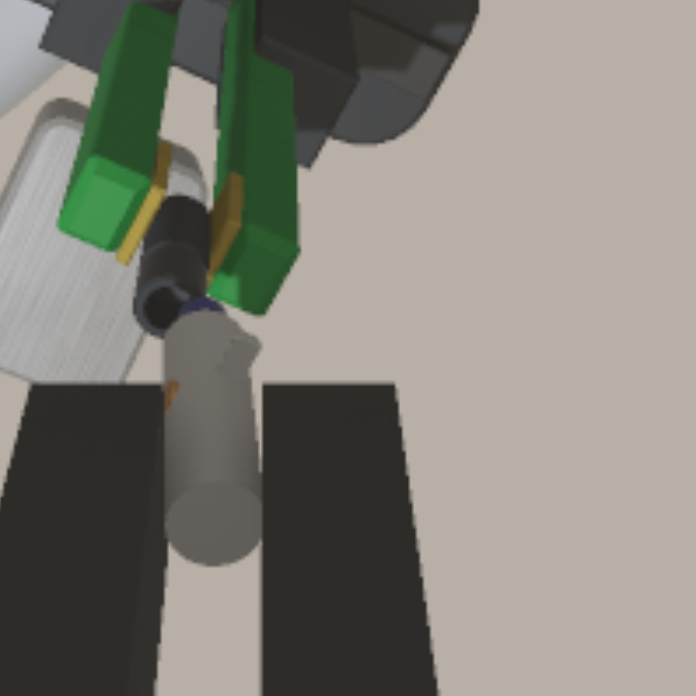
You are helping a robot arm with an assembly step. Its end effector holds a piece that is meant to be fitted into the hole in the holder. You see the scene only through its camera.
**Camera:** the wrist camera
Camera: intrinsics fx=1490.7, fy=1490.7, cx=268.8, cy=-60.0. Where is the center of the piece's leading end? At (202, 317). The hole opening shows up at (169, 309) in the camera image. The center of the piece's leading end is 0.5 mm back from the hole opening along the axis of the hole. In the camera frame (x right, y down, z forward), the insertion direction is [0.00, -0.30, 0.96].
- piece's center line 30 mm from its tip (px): (212, 471)
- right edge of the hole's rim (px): (194, 311)
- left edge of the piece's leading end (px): (178, 316)
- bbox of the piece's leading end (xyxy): [178, 295, 227, 338]
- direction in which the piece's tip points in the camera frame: [-0.08, -0.30, 0.95]
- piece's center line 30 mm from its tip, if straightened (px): (190, 469)
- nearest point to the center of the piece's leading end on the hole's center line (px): (168, 311)
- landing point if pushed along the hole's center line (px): (202, 315)
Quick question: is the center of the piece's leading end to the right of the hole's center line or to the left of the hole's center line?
right
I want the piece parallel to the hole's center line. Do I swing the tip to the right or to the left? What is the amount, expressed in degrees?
right, 4°
